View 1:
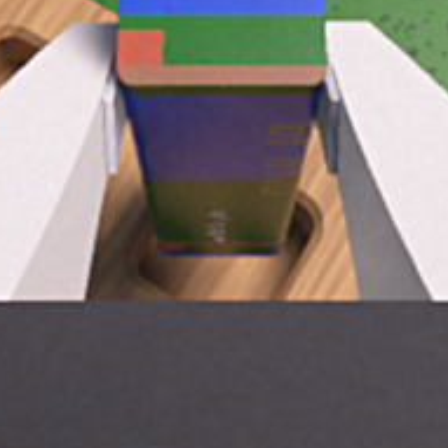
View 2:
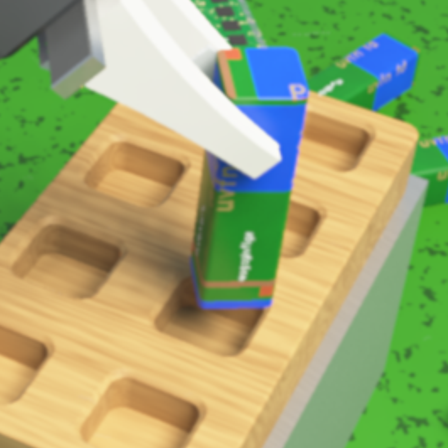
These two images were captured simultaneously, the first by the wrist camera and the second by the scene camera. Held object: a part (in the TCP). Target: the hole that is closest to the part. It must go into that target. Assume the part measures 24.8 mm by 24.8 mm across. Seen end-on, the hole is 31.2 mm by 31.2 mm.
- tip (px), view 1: (220, 194)
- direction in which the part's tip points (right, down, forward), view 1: [0.00, 0.45, 0.90]
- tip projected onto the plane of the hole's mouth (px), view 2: (226, 309)
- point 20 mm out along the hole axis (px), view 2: (216, 268)
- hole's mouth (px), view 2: (210, 311)
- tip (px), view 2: (230, 281)
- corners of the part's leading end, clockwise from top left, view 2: (188, 256), (261, 255), (273, 307), (198, 309)
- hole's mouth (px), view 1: (223, 238)
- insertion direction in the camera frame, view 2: [-0.06, 0.78, 0.63]
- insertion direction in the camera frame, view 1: [0.00, 0.44, 0.90]
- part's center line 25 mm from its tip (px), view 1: (220, 154)
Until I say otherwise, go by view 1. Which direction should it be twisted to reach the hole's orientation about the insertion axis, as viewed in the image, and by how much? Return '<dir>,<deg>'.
clockwise,32
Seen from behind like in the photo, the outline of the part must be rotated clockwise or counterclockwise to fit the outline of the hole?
clockwise
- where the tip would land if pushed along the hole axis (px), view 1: (220, 211)
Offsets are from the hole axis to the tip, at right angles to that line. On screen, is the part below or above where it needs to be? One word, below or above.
above
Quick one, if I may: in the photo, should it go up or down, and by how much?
Down, 5.7 mm
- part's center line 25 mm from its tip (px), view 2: (239, 225)
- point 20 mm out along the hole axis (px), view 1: (223, 213)
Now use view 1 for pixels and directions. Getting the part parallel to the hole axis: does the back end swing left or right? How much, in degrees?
0 deg
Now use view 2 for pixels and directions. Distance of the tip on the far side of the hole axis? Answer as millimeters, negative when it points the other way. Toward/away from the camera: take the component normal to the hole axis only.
2.0
